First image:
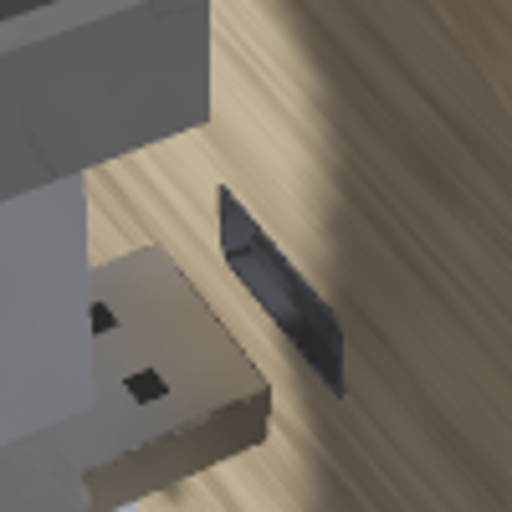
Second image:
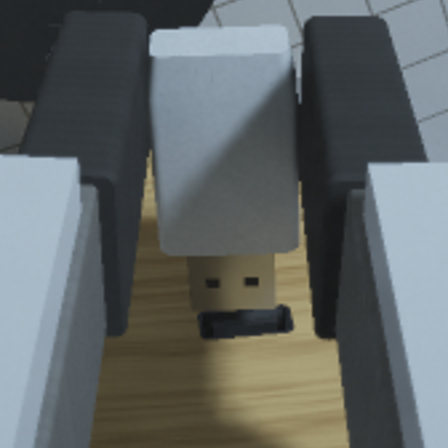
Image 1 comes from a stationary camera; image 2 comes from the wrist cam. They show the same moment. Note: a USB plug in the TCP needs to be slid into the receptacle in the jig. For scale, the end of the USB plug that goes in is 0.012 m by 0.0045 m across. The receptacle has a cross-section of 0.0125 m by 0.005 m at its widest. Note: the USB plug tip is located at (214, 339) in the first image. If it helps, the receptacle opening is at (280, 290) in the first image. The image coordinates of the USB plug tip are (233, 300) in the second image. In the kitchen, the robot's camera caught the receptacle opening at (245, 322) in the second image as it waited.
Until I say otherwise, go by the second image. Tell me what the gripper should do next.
Roll the USB plug 7° counterclockwise, as seen from its tail end. Move the USB plug 1.7 mm right and 0.6 mm to the far side. Then guide it straight in.
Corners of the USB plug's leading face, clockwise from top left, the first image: (158, 237), (274, 387), (270, 442), (156, 293)
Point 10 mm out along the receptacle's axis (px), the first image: (114, 359)
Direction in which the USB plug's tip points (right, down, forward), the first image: [0.80, -0.32, 0.50]
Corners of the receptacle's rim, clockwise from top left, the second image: (201, 314), (285, 306), (291, 329), (204, 337)
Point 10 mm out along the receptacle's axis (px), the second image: (245, 271)
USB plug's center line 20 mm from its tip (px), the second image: (227, 193)
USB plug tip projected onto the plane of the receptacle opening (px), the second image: (234, 324)
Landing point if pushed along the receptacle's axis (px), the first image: (296, 304)
